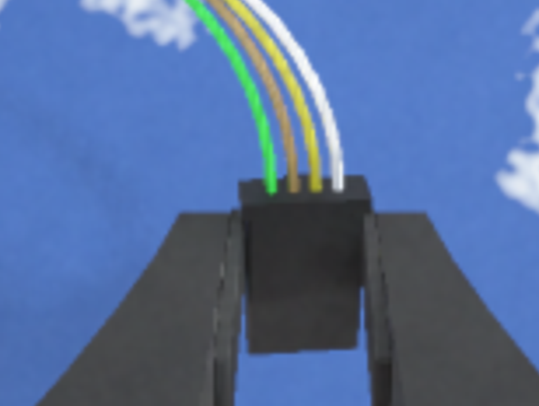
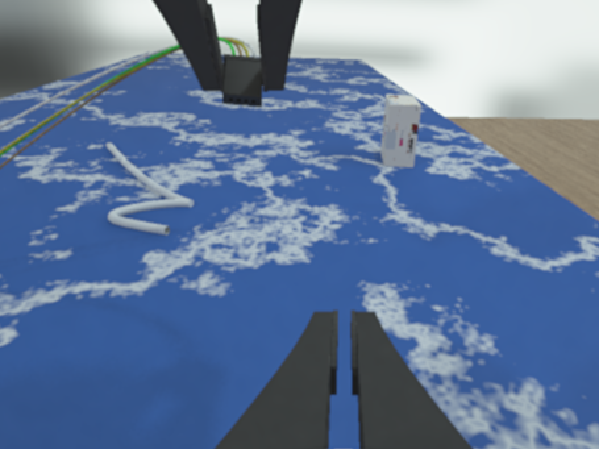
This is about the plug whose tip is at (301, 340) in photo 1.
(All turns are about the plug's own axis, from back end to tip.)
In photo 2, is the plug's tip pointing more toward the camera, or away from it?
toward

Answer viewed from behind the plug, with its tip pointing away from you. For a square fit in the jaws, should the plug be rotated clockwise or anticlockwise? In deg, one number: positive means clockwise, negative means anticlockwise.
6.9
